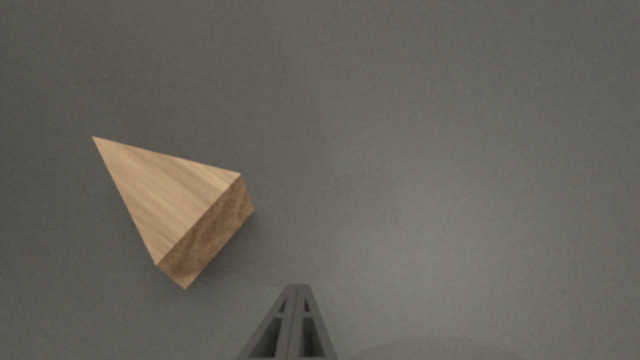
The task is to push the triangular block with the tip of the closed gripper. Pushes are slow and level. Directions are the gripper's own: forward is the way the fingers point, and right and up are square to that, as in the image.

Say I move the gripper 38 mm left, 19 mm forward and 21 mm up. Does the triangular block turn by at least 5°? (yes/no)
no
